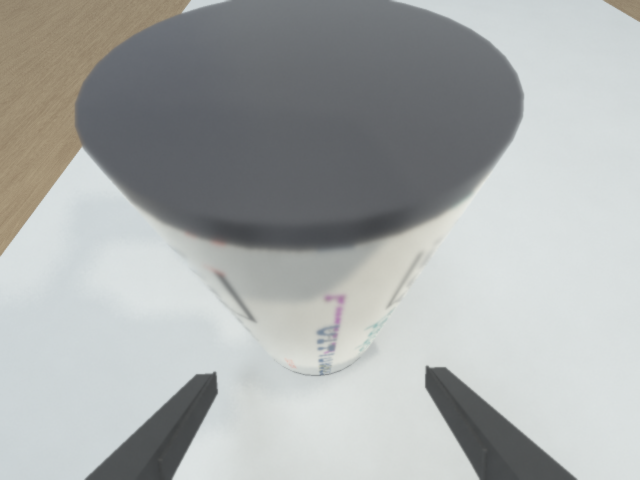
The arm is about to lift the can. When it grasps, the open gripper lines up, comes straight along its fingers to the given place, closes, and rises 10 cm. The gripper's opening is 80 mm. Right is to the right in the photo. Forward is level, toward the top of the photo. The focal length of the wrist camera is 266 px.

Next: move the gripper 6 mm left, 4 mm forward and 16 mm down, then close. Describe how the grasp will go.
A finger catches its edge, and pushes it aside.

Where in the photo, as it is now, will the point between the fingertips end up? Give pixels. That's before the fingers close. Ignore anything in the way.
(307, 373)

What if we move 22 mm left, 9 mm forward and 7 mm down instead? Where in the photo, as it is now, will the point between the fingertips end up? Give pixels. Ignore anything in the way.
(269, 356)
